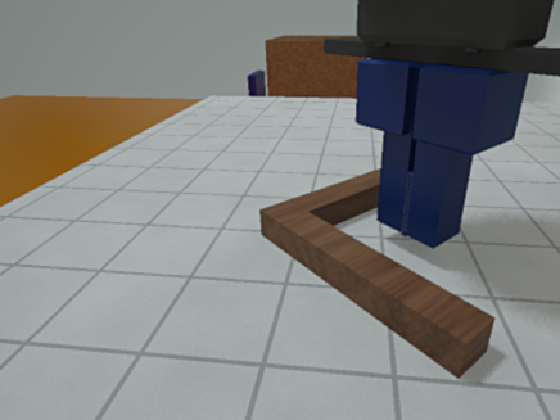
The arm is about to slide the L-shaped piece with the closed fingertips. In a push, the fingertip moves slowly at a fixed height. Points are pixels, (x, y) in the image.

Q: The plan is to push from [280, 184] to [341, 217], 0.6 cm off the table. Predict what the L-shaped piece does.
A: It slides along with almost no turn.
